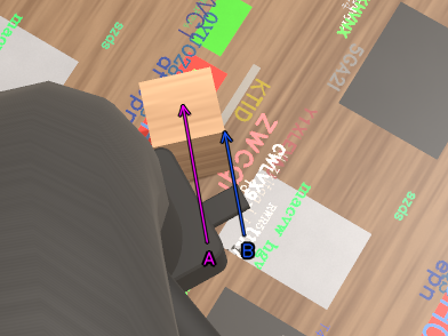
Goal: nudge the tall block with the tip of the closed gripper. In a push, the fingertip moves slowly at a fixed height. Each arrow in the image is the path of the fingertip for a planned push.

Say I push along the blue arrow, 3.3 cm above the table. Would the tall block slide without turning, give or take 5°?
No.

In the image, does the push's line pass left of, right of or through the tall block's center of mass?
Right of it

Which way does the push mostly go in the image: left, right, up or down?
up

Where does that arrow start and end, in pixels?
From (244, 235) to (224, 132)
